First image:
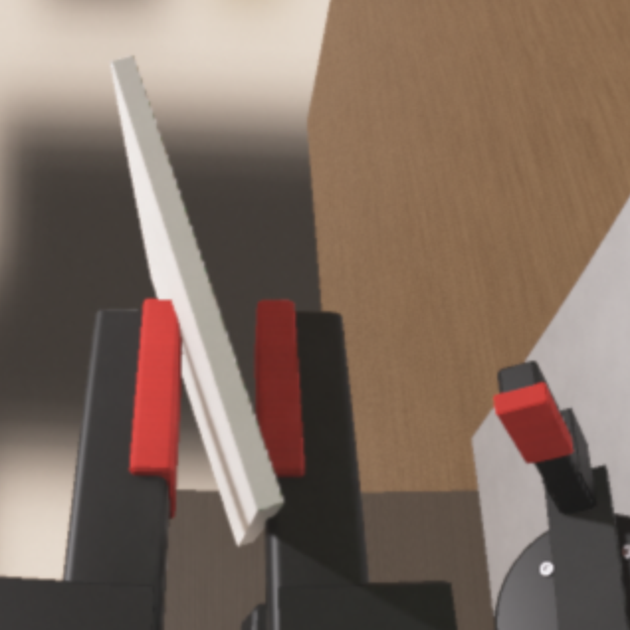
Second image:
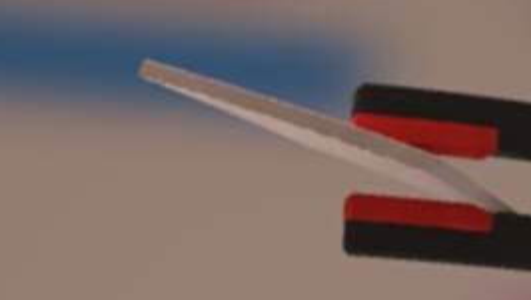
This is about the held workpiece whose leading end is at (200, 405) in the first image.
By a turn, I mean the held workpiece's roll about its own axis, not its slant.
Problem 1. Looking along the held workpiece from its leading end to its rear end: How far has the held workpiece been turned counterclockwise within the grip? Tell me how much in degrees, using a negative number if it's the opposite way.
-18.4
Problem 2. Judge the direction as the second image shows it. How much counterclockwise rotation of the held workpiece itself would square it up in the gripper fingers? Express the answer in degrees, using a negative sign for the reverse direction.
18.4
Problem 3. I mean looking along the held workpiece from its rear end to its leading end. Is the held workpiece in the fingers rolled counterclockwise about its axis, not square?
Yes
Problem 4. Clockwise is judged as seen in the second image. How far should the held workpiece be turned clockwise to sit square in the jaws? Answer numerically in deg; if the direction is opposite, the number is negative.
-18.4
